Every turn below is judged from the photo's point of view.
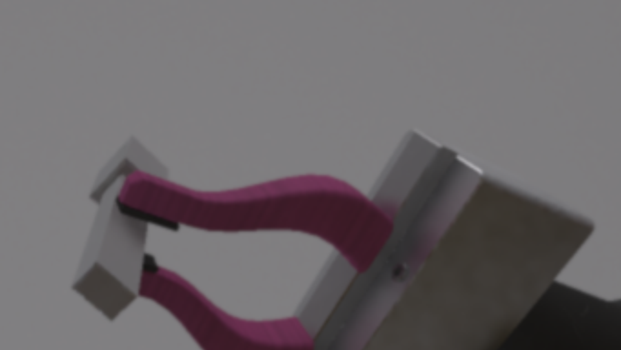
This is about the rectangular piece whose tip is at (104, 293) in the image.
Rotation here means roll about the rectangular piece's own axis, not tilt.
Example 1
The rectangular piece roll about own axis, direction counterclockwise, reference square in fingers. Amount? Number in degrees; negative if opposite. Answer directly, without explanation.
-19
